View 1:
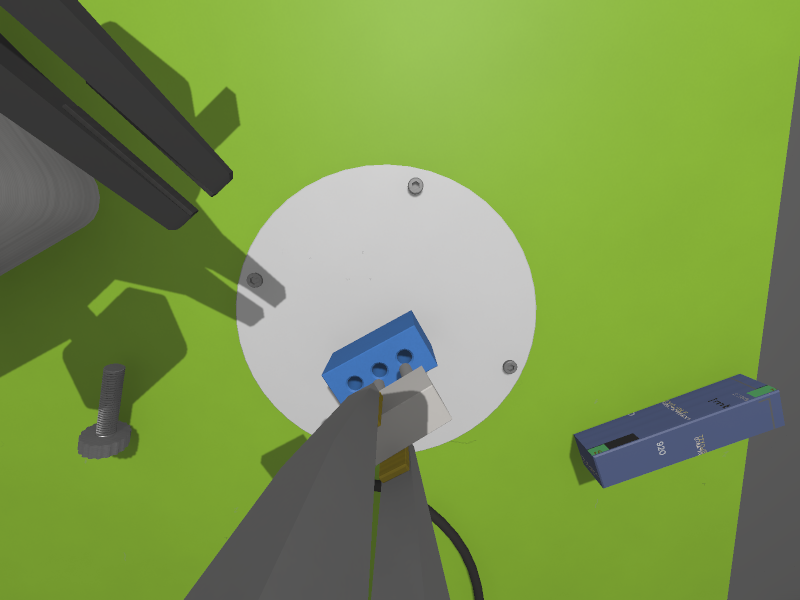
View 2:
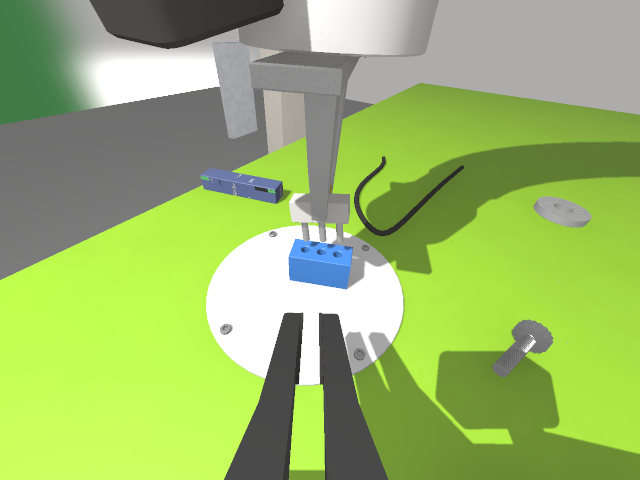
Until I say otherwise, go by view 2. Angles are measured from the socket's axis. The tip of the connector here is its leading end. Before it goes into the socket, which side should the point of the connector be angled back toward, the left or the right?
It should be angled back toward the left.
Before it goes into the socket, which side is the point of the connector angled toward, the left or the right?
It's angled toward the right.
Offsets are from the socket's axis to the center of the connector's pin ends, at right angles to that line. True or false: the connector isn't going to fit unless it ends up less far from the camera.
True
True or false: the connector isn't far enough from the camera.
False
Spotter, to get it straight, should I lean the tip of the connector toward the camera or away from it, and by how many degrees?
Away from the camera, 3°
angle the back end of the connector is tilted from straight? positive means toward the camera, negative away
-3°
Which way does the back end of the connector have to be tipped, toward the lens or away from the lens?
Toward the lens
